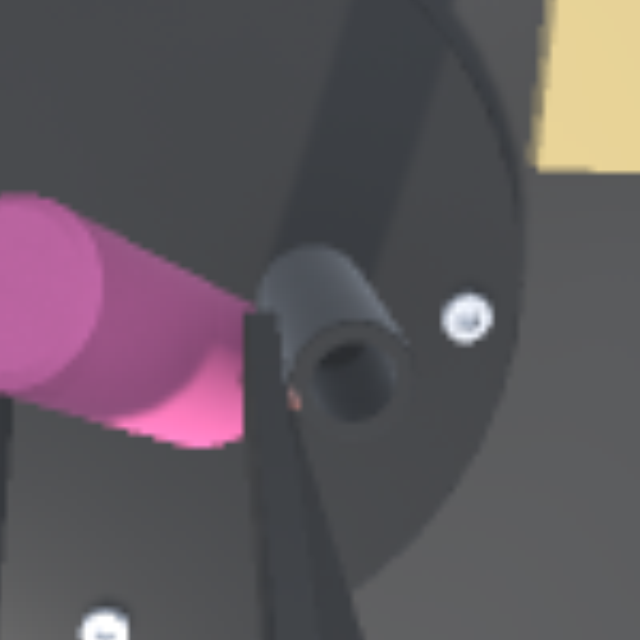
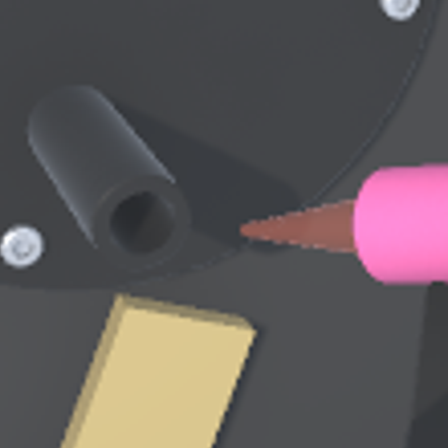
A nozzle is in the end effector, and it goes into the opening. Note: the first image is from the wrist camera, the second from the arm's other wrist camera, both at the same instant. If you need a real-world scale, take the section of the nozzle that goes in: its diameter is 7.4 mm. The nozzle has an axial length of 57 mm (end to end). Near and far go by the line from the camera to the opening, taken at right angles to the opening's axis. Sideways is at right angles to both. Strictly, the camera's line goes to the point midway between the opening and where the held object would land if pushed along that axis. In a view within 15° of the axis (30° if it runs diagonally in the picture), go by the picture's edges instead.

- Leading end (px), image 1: (294, 402)
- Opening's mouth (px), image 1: (353, 382)
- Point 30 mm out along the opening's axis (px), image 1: (398, 470)
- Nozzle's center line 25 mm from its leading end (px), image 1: (193, 365)
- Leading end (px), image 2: (245, 230)
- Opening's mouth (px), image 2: (142, 223)
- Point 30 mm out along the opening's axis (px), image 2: (211, 318)
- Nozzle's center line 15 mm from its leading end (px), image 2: (338, 227)
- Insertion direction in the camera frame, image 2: [-0.44, -0.27, 0.86]
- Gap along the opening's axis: 22.5 mm
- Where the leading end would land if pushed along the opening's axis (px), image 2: (190, 168)
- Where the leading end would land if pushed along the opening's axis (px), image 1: (273, 343)
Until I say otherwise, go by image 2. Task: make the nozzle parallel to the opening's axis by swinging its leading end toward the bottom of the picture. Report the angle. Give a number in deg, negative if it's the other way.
-16
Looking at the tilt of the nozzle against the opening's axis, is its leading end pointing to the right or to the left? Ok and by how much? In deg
Left, 29°
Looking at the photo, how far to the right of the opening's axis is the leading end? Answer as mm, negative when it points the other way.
7.1
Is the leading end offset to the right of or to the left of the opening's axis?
Right
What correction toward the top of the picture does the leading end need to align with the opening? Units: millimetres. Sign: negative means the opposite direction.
-6.9
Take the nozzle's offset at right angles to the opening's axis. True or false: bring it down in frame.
True
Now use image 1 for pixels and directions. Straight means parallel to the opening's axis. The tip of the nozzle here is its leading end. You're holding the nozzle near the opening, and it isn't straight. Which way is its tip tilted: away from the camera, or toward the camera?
away
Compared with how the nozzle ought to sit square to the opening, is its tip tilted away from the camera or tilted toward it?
Away from the camera
